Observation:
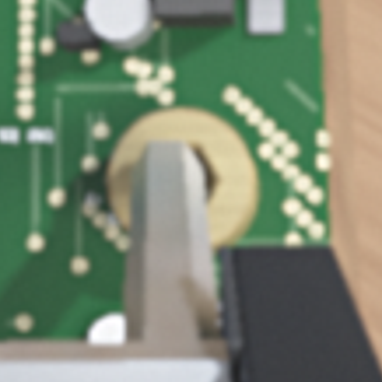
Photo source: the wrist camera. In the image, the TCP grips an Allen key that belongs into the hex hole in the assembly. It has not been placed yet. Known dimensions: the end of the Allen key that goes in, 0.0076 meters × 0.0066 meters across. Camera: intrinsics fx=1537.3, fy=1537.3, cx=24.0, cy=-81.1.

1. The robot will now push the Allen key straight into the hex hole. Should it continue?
Not yet. Swing the Allen key's rear end 5° left and 21° up in the image, pivoting on its tip. Shift the Allen key 1 mm right and 1 mm down in the image. Then push it straight in.
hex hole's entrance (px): [179, 180]
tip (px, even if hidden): [166, 168]
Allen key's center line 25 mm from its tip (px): [168, 237]
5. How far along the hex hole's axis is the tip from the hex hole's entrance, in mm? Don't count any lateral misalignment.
Hard to tell from nearly end-on: about 0 to 5 mm. A side view would help.
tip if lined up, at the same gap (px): [177, 177]
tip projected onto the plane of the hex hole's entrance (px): [168, 170]
